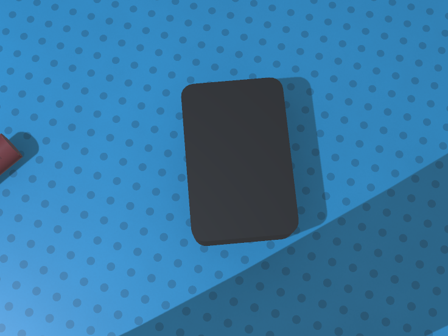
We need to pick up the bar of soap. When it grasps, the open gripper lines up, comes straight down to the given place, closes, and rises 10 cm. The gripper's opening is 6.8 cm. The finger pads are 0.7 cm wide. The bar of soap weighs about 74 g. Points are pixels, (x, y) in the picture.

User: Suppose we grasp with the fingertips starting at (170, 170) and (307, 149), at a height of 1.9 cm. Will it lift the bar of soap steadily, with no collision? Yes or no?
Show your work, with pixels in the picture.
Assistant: Way in: clear.
The fingers overlap it by 0.4 cm from their tips.
Width at the pads: 5.0 cm
Once gripped, the pads press on it head-on.
Weight: about 74 g
Center of mass: (237, 162), 0.1 cm horizontally from the middle of where it's gripped
The pads can hold that.
Answer: Yes
